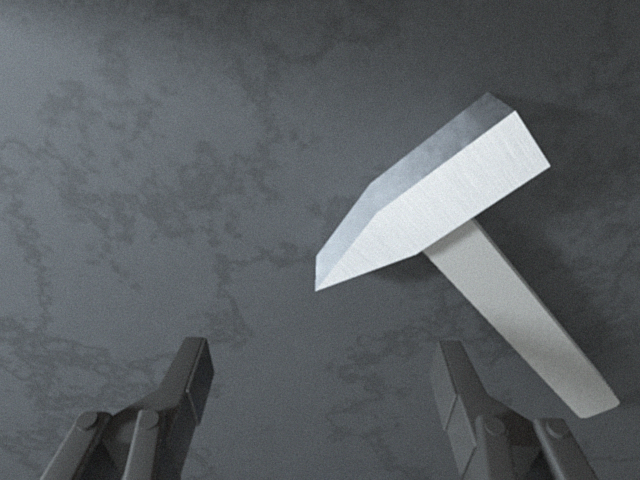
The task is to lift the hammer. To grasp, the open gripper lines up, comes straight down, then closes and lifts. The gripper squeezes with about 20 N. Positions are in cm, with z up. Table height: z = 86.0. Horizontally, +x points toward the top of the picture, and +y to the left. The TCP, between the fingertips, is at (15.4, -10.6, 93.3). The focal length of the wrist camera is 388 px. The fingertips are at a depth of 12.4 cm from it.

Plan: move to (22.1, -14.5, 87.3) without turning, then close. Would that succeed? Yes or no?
No
